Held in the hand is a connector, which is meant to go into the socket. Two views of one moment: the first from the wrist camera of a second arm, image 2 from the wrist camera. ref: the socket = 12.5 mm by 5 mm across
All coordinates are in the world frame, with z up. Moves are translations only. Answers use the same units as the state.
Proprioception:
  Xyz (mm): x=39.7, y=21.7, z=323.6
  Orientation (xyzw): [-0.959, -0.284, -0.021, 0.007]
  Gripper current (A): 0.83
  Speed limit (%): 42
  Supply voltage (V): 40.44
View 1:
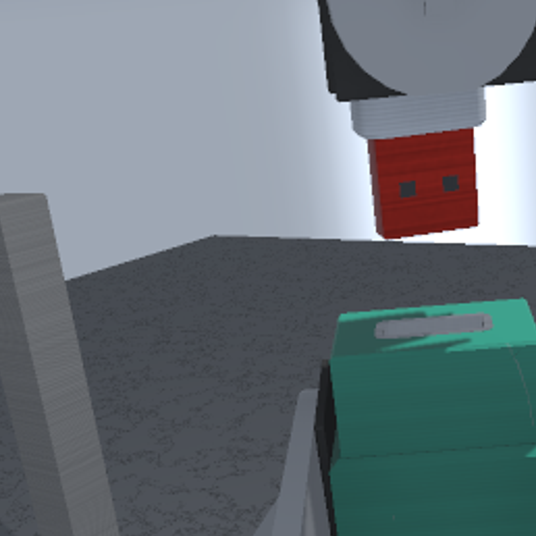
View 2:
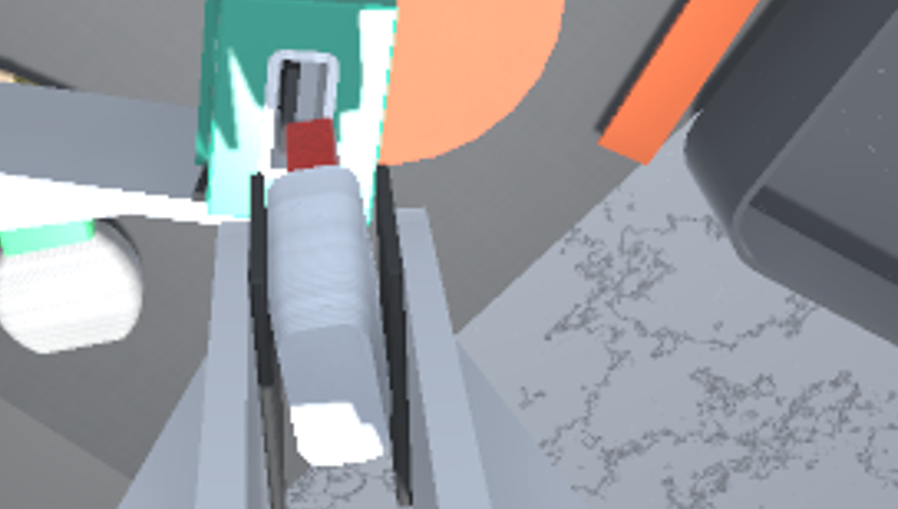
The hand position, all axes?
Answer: x=39.7, y=21.7, z=323.6
